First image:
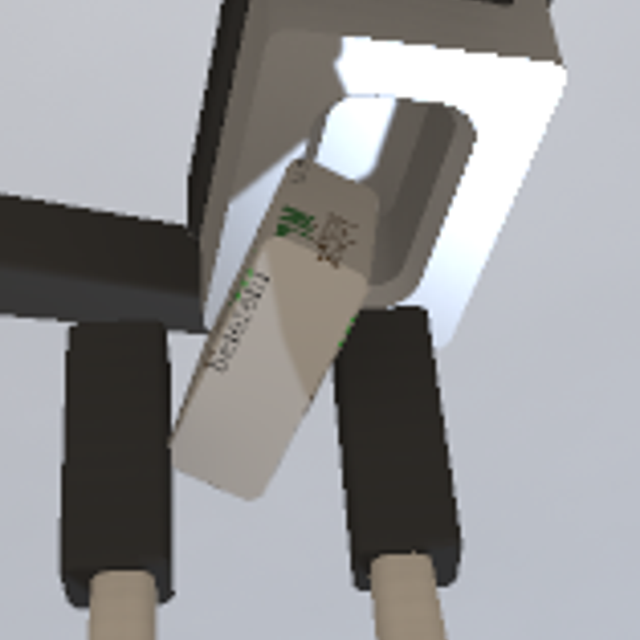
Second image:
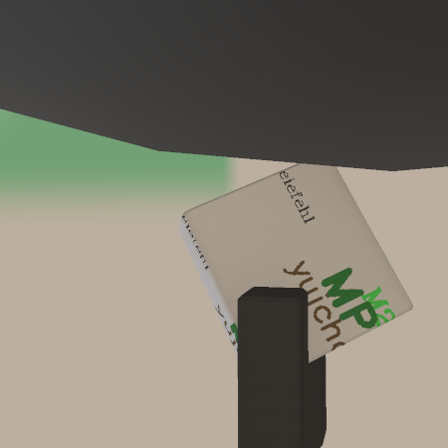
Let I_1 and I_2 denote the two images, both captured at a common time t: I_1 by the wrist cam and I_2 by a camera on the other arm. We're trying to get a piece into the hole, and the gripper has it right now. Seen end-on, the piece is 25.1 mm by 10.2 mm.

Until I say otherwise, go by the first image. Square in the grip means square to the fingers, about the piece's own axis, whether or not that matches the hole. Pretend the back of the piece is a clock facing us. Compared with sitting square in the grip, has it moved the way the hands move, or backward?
It has moved the way the hands move, 26.8°.

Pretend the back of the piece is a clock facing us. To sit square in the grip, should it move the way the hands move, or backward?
It should move backward, 26.8°.

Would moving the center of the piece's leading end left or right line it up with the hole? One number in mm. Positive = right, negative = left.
9.4

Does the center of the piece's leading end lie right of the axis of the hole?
no

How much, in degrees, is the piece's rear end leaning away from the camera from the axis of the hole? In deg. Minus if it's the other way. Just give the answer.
-29.0

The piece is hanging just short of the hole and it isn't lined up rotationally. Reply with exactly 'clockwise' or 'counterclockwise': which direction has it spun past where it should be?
clockwise

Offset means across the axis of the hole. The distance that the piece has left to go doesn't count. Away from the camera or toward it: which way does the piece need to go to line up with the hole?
away

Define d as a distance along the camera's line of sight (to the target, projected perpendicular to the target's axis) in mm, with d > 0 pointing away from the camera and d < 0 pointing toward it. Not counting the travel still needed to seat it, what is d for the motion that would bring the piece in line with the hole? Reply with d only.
2.8
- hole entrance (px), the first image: [369, 210]
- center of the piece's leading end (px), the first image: [288, 276]
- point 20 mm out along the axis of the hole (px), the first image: [386, 349]
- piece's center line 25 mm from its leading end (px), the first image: [263, 371]
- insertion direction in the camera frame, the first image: [-0.07, -0.82, 0.57]
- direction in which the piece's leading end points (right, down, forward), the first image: [0.07, -0.45, 0.89]
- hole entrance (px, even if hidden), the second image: [251, 125]
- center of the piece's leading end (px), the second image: [253, 190]
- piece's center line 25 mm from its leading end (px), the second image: [329, 341]
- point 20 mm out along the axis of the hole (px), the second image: [252, 243]
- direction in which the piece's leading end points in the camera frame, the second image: [-0.43, -0.85, 0.29]
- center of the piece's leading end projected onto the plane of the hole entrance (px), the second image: [252, 119]
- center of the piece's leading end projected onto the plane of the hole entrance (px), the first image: [282, 201]
